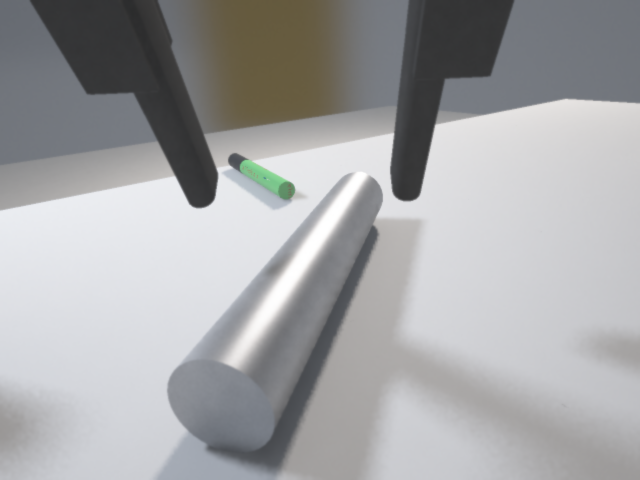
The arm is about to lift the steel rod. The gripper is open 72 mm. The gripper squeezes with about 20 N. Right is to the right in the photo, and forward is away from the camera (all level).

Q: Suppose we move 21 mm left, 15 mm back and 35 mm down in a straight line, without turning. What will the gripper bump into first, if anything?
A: Nothing
